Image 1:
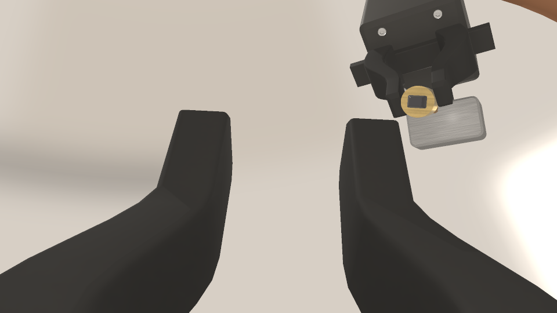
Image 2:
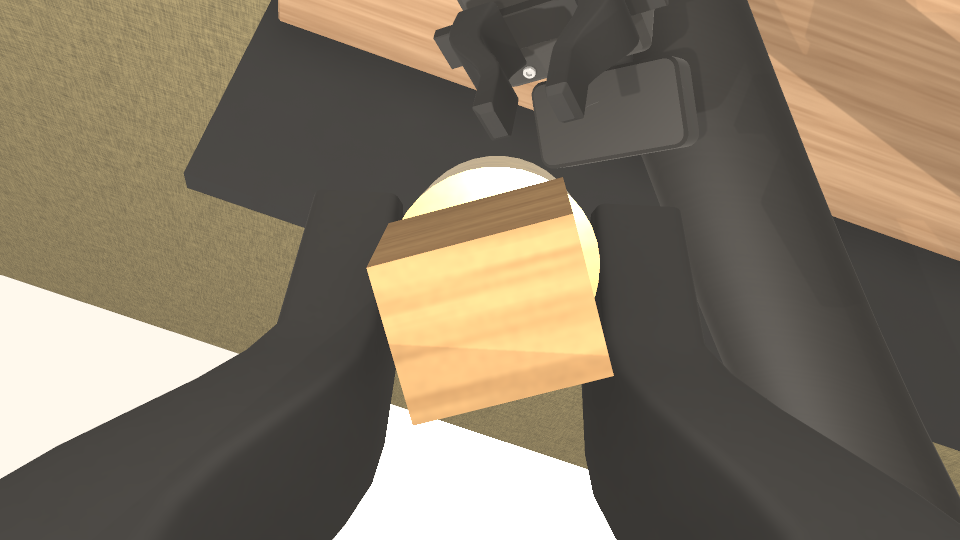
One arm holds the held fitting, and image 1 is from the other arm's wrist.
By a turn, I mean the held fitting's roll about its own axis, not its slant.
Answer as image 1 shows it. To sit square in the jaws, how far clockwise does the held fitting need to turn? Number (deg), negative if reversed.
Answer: -17.7
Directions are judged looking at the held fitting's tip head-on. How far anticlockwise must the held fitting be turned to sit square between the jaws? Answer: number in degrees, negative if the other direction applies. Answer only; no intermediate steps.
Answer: 17.7
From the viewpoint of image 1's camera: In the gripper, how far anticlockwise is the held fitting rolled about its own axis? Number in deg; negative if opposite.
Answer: -17.7
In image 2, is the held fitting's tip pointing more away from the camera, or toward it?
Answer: Away
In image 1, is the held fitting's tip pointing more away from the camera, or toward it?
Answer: Toward
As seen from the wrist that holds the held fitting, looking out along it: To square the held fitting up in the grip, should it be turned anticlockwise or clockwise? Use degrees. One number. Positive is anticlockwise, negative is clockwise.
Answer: -17.7
